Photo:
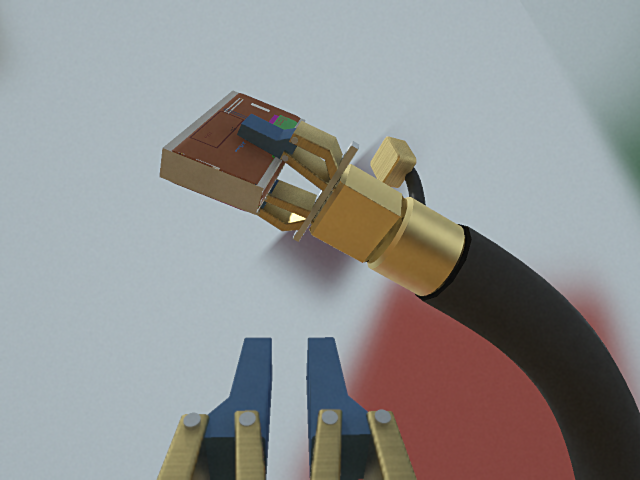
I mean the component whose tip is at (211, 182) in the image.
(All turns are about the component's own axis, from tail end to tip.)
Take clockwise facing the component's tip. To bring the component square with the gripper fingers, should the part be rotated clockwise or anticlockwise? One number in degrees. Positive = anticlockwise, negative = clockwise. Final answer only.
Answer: -9
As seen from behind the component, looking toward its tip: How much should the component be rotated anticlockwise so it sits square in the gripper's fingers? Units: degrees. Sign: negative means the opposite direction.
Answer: 9
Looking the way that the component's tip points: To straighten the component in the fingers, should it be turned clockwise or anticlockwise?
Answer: anticlockwise
